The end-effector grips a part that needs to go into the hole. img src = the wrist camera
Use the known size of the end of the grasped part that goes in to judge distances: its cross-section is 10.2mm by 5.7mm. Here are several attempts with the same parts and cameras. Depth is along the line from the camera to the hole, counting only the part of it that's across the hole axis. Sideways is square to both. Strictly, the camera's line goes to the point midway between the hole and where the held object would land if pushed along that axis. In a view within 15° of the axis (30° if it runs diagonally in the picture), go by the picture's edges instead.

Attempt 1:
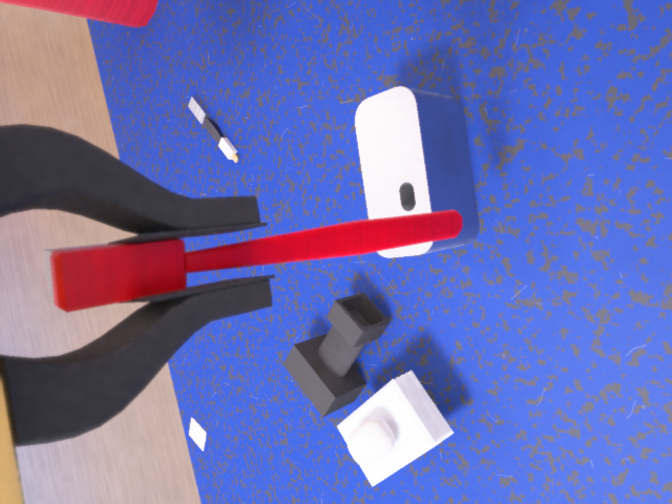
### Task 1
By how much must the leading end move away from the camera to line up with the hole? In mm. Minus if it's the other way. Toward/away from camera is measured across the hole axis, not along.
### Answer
23.4
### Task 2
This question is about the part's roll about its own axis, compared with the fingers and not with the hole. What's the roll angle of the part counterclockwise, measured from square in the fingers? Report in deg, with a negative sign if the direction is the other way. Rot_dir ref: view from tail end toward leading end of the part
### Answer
-12
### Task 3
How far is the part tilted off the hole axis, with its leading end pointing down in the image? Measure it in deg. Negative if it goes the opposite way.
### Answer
0
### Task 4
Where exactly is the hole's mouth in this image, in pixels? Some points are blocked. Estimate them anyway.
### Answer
[407, 196]
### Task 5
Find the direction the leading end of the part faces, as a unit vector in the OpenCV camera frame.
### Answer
[0.70, -0.13, 0.70]

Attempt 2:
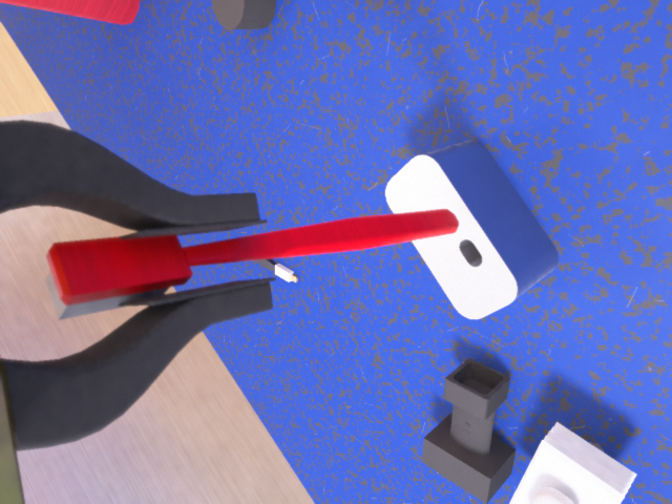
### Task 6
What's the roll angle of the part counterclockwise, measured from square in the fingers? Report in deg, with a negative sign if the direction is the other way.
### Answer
25
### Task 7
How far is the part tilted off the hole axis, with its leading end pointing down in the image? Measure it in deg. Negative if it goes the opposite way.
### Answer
9
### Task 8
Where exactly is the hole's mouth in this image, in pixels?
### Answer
[470, 253]
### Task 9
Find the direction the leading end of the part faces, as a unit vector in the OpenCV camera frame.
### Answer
[0.69, -0.12, 0.72]

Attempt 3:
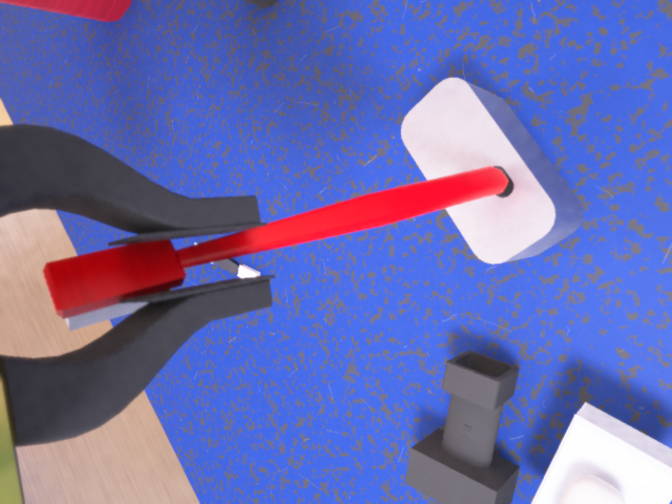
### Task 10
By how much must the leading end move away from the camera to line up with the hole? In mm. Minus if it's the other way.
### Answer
1.3
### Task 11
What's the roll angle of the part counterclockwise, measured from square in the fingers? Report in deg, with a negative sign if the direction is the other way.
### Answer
29
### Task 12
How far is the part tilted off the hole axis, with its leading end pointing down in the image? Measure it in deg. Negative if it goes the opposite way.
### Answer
-14
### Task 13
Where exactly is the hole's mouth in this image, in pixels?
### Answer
[499, 181]
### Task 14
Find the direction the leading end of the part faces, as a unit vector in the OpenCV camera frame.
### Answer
[0.81, -0.25, 0.53]

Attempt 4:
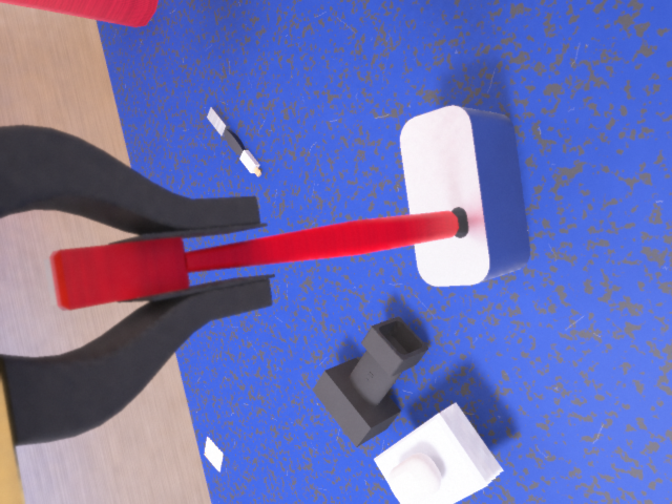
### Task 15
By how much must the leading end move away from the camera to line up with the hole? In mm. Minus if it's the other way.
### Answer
0.0
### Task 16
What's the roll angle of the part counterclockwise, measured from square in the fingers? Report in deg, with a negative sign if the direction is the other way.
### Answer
0
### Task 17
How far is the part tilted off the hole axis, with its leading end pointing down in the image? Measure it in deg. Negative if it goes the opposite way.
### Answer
0
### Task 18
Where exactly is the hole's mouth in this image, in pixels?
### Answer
[459, 222]
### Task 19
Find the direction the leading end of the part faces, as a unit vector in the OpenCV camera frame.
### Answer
[0.69, -0.12, 0.72]

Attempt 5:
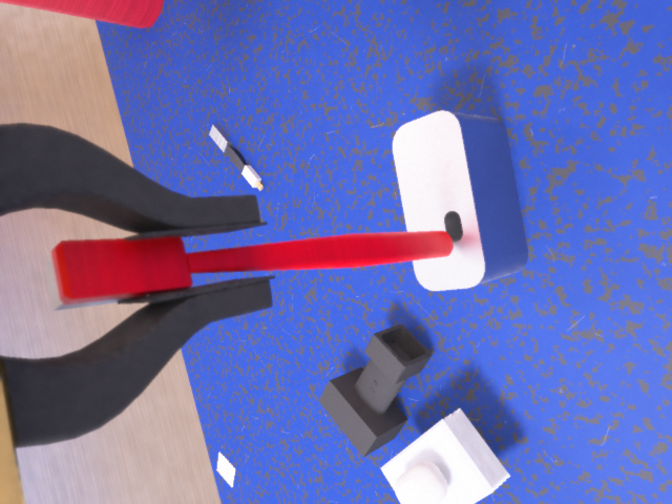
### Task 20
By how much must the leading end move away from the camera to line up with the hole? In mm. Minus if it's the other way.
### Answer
-1.6
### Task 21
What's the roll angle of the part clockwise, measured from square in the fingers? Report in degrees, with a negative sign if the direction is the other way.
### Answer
-13
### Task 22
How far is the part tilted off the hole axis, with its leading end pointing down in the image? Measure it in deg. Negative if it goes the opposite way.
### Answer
3
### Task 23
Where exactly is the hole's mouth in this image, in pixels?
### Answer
[453, 226]
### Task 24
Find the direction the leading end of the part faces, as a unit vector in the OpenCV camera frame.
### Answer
[0.67, -0.06, 0.74]
